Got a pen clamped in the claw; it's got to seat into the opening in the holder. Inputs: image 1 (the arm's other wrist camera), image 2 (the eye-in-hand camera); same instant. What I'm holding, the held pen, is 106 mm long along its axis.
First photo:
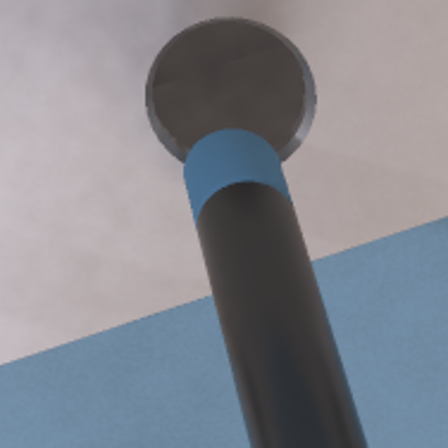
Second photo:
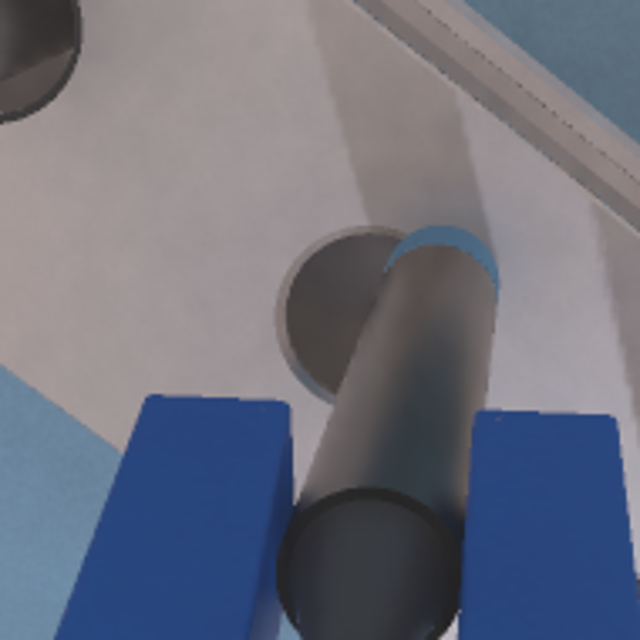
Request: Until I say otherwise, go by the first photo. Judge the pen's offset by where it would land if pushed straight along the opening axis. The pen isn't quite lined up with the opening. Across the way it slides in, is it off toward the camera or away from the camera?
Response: away

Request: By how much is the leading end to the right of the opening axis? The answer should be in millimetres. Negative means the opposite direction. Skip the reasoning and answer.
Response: -2.0

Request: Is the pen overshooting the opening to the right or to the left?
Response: left

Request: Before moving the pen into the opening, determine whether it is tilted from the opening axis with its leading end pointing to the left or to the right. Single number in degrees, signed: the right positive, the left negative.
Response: 0
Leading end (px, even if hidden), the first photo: (231, 168)
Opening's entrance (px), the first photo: (232, 100)
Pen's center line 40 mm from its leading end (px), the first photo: (299, 413)
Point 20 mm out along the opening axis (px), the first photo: (265, 213)
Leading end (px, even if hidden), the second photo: (442, 280)
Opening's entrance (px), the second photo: (371, 321)
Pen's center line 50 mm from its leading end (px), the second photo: (409, 418)
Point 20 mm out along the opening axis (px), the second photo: (352, 372)
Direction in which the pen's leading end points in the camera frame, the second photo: [-0.04, -0.32, 0.95]
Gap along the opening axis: 0.2 mm
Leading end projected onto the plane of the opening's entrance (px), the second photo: (442, 279)
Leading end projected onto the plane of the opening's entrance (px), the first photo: (231, 167)

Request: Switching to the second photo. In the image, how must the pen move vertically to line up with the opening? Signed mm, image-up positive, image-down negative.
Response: -3.7 mm

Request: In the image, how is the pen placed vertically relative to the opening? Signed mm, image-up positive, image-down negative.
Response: +3.7 mm
